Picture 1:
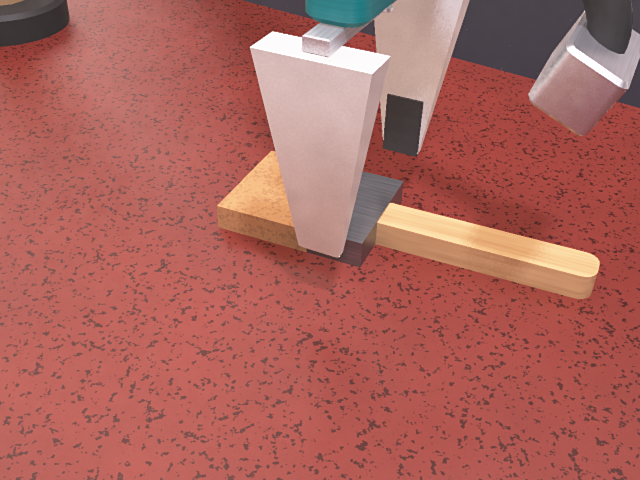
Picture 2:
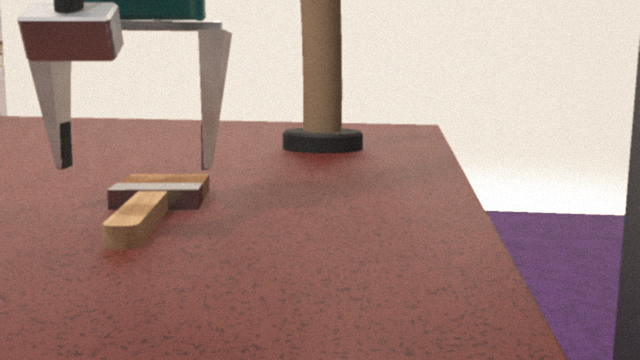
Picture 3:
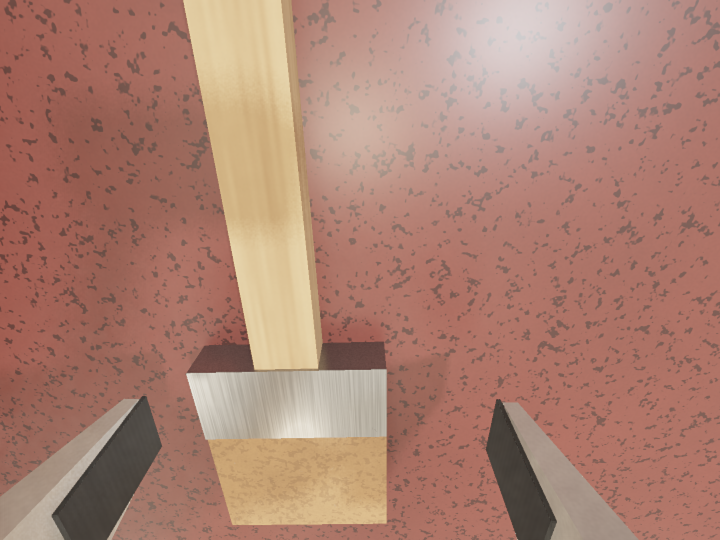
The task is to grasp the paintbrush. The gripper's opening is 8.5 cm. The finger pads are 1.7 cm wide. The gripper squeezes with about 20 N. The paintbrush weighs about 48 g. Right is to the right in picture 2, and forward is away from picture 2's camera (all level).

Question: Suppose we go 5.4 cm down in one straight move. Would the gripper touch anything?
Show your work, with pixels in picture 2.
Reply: Path of the gripper's tip: [136, 168] to [138, 251]
Height above the table: 2.6 cm to -2.8 cm
After 2.6 cm, a finger hits the table at [64, 210].
Answer: Yes.
